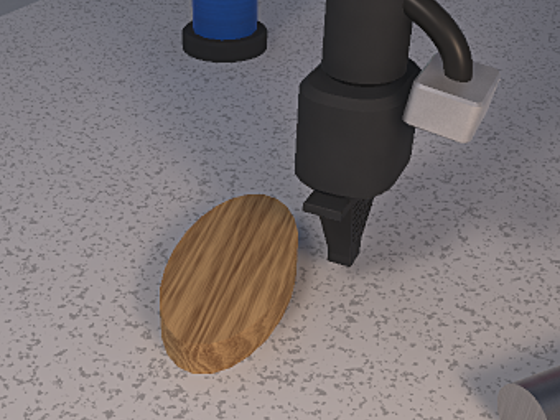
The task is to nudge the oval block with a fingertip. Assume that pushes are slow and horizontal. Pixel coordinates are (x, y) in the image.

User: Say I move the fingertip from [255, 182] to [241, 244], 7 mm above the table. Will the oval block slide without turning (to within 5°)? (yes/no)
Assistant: yes
